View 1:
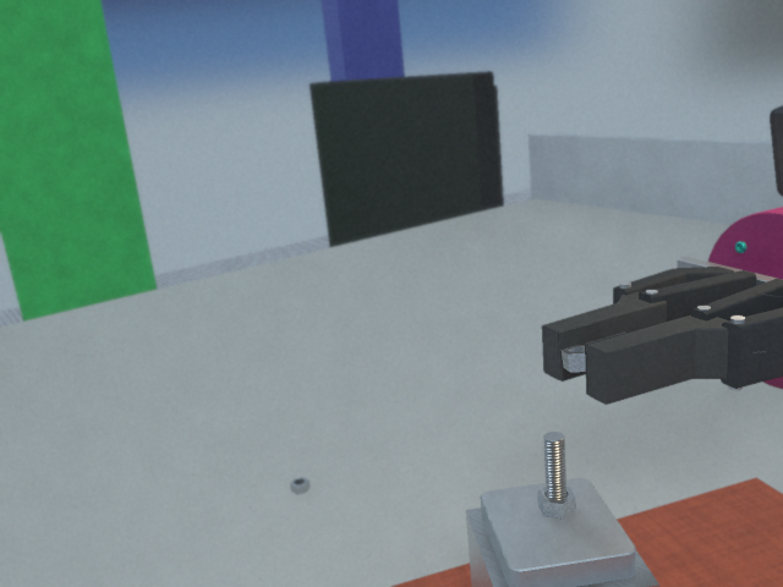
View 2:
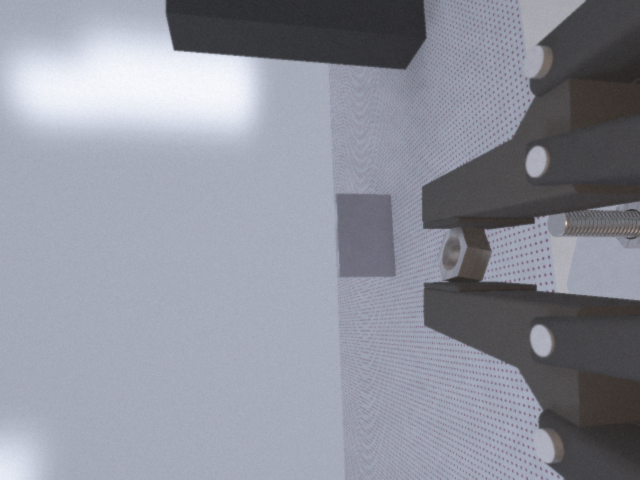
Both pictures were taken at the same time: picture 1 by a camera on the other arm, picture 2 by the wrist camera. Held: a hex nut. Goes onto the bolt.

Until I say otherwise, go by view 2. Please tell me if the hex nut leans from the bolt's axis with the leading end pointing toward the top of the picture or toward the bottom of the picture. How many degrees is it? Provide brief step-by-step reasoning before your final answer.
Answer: Leading end at (475, 257)
10 mm back along its center line: (439, 250)
If it were straight, that would be at (438, 257)
The difference has a component of 7.2 px toward the top of the picture
At about 4.07 px/mm, that's 7.2 / 4.07 = 1.8 mm
Its rear end leans asin(1.8 / 10) = 10° that way, so its leading end points toward the bottom of the picture
So: down, 10°
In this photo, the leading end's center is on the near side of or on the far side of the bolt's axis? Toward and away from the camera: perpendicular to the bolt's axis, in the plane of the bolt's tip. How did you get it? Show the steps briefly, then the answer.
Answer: View 2: leading end at (475, 257), bolt at (556, 223)
View 1: leading end at (584, 367), bolt at (554, 436)
Let g be the gap along the axis, d the offset away from view 2's camera, and s the offset downward in view 2
s ≈ 9.2 mm
In view 2 it looks 17.5 mm out along the axis: 0.78 g + 0.63 d - 0.03 s = 17.5
In view 1 it looks 24.1 mm out along the axis: 0.89 g - 0.25 d - 0.39 s = 24.1
Solving: g = 29.0 mm, d = -7.6 mm
So: near side
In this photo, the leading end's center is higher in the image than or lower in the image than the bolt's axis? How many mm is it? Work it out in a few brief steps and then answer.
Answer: Leading end at (475, 257), bolt at (556, 223)
Gap along the axis ≈ 29.1 mm
Pushed straight on, it lands at (576, 257)
Its miss has a component of 33.8 px toward the bottom of the picture
Scale that way ≈ 3.69 px/mm
Offset = 33.8 / 3.69 = 9.2 mm
So: lower, 9.2 mm
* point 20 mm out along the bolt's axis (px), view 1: (552, 387)
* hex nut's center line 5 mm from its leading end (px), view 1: (582, 353)
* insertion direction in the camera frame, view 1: [0.10, 0.95, 0.30]
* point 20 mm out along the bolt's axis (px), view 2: (491, 222)
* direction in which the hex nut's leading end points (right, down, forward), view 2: [0.97, 0.18, 0.19]
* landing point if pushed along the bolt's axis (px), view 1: (586, 440)
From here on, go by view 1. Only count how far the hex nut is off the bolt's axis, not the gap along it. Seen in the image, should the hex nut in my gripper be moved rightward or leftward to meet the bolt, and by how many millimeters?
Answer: Leftward, 11.6 mm
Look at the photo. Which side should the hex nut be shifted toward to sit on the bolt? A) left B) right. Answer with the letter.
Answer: A
